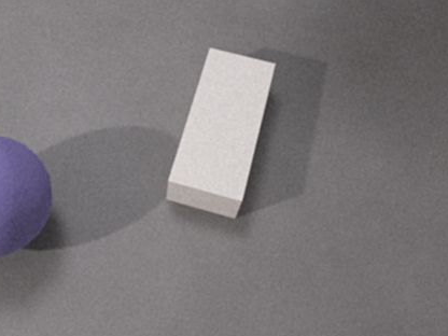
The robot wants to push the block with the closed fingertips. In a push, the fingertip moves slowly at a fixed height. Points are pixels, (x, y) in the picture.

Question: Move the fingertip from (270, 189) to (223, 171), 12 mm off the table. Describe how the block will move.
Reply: It slides, and turns clockwise by about 20° (seen from above).
